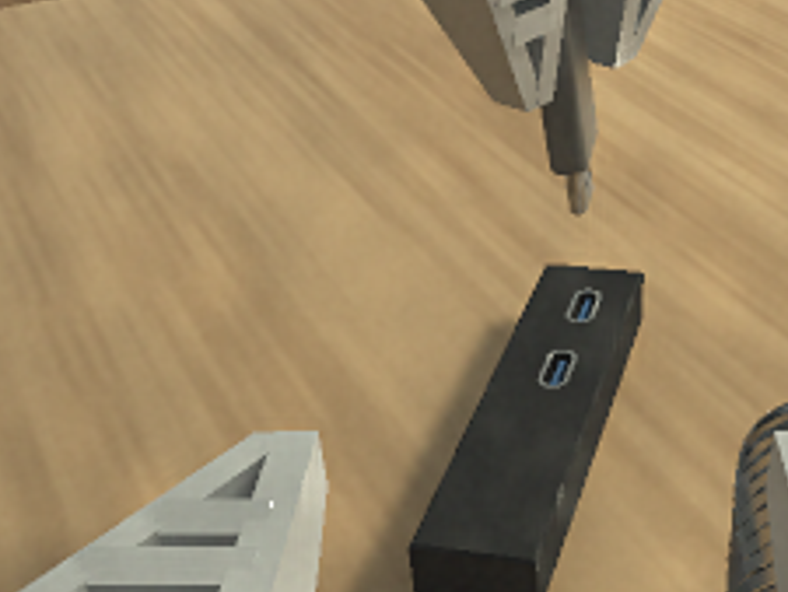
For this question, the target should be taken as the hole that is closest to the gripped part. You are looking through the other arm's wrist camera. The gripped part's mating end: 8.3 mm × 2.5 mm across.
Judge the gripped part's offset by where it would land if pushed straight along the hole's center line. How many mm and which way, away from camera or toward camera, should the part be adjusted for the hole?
1.6 mm toward the camera.

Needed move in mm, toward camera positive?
1.6 mm

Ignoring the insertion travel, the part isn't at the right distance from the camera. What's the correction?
Bring it closer to the camera.

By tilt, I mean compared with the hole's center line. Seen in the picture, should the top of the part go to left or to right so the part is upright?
right

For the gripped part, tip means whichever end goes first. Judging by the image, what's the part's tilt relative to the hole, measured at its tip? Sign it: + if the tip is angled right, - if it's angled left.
7°

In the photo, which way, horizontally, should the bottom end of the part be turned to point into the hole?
Left

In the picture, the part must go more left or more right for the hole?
More left

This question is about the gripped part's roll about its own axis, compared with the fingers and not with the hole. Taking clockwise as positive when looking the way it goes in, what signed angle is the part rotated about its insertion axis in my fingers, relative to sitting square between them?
-31°

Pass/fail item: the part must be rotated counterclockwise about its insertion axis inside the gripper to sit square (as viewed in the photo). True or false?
False
